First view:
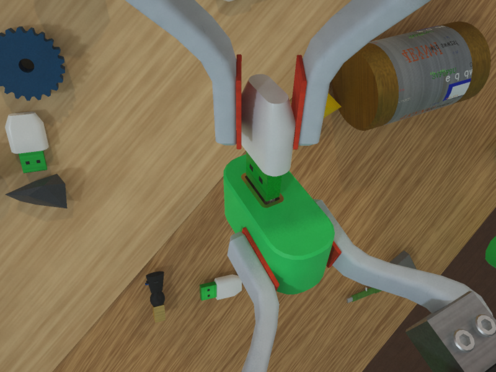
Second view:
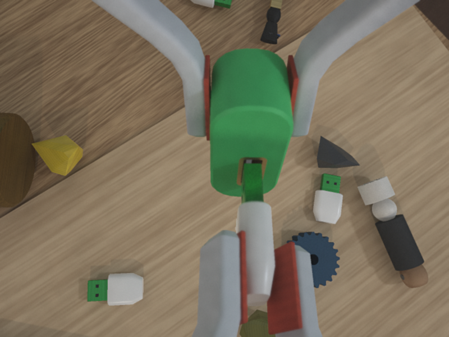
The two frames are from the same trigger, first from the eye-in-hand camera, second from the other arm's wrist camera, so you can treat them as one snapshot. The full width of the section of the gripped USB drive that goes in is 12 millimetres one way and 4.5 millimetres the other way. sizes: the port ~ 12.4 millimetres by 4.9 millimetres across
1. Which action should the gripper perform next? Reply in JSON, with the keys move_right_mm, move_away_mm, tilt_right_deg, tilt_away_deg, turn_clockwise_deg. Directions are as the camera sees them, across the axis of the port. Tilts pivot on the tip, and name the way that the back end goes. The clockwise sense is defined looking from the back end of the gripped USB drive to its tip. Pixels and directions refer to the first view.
{"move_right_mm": -0.1, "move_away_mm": -0.1, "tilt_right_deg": 0, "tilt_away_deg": 0, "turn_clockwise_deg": 0}
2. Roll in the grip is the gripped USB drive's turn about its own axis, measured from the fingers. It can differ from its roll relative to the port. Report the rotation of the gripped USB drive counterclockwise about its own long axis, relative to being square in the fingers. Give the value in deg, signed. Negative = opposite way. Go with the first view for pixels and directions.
27.5
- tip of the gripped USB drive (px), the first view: (262, 185)
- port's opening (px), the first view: (261, 187)
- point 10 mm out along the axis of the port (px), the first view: (263, 162)
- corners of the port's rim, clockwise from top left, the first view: (244, 176), (258, 171), (280, 199), (265, 205)
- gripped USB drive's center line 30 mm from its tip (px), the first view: (267, 96)
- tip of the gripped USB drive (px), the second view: (250, 174)
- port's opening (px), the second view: (251, 172)
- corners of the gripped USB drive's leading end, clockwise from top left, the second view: (243, 162), (261, 162), (256, 186), (240, 185)
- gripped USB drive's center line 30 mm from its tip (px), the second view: (255, 290)
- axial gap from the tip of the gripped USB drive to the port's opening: 0.8 mm
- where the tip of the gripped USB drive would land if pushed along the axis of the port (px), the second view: (250, 172)
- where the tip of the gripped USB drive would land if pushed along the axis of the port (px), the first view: (262, 187)
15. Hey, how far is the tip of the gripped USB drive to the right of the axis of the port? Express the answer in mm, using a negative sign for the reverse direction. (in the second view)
-0.1
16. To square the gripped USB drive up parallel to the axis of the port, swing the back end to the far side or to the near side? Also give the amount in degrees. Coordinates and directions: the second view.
near side, 0.1°
